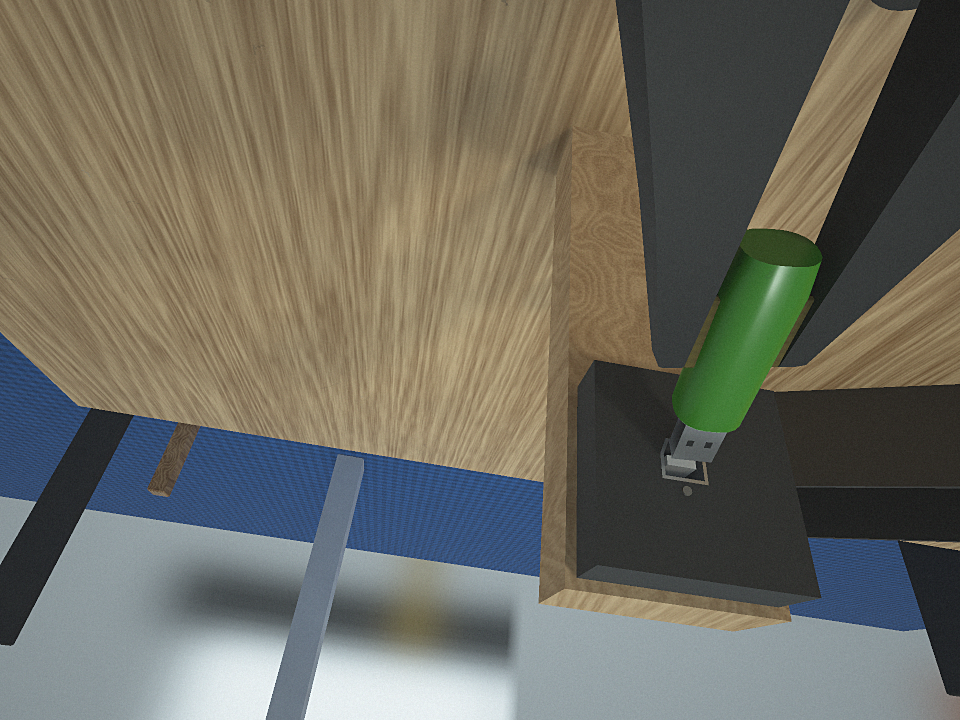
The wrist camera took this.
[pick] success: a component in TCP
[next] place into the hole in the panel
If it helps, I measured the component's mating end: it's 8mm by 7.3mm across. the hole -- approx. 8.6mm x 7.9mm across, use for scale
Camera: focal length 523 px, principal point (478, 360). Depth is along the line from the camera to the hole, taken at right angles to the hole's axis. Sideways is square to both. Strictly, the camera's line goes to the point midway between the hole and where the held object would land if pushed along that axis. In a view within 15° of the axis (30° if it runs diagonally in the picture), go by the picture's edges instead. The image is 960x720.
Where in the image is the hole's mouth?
(683, 460)

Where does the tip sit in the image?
(688, 447)

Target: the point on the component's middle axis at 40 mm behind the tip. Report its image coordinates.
(757, 294)

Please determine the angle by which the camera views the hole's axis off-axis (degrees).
36 degrees

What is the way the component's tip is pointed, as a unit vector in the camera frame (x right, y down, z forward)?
[0.00, 0.73, 0.69]

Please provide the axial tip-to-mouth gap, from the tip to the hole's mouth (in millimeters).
2.1 mm

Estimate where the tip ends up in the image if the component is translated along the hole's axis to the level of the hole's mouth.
(683, 450)

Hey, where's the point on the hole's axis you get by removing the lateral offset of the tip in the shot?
(687, 457)

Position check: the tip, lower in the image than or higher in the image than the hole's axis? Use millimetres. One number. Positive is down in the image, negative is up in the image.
-1.5

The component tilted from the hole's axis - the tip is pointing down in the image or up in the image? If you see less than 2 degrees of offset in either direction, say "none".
Down

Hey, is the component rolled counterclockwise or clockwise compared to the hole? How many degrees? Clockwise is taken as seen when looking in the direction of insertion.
Clockwise, 2 degrees

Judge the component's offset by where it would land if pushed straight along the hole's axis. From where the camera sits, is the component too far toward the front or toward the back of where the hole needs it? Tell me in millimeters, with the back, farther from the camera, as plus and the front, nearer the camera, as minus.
+1.9 mm

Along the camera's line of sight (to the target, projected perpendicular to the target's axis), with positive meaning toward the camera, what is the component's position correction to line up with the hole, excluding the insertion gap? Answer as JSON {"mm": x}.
{"mm": 1.9}
